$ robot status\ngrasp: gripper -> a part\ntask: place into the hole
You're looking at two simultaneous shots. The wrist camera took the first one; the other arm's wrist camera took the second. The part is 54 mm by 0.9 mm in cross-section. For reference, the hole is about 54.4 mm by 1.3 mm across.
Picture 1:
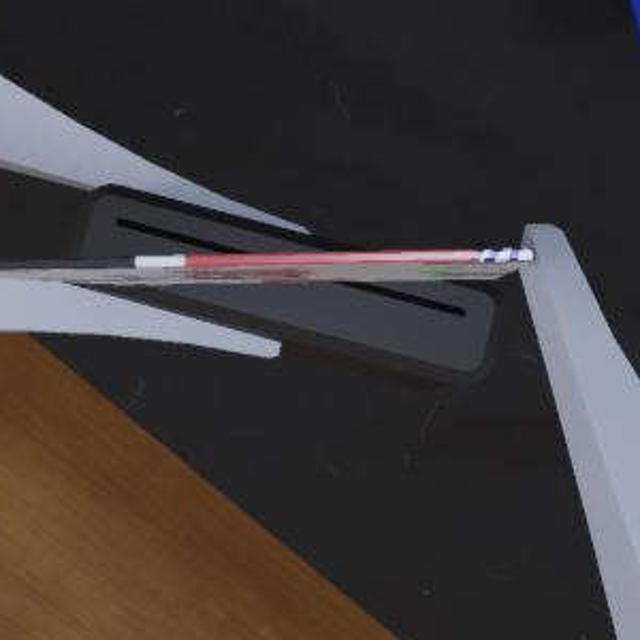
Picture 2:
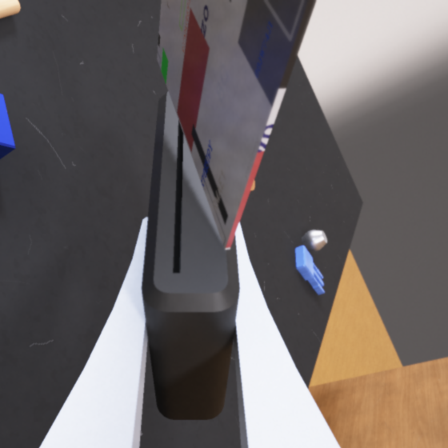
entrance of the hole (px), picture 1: (288, 266)
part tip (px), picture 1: (306, 279)
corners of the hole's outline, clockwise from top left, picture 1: (124, 218), (459, 307), (457, 315), (121, 226)
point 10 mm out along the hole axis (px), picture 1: (289, 258)
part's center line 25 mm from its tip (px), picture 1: (283, 275)
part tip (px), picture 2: (187, 140)
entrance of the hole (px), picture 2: (179, 168)
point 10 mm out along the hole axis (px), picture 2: (178, 126)
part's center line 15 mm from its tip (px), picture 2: (198, 75)
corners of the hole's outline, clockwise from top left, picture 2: (179, 99), (184, 99), (180, 268), (172, 268)
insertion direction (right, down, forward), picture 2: [-0.01, 0.67, 0.75]
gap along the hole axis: 4.6 mm
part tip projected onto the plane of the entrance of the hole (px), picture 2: (187, 158)
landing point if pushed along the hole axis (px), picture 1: (305, 282)
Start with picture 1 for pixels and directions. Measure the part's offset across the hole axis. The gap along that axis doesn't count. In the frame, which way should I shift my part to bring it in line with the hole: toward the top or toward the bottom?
top
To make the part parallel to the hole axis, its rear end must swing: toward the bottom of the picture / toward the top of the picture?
up
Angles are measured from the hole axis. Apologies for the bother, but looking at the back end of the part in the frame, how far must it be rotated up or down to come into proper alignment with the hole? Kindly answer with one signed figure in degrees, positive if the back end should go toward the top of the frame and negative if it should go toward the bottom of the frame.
+5°
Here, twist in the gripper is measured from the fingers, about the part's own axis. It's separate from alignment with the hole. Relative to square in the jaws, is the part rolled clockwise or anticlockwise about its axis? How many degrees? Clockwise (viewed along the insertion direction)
anticlockwise, 1 degree
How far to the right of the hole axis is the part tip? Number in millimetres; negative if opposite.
2.5
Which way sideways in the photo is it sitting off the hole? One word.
right
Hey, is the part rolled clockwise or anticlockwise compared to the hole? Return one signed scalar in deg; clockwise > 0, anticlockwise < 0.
-15
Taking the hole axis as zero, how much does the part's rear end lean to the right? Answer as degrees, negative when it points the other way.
-8
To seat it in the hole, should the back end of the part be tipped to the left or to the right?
right
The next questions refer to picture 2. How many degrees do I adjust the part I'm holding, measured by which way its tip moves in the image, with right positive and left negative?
7°
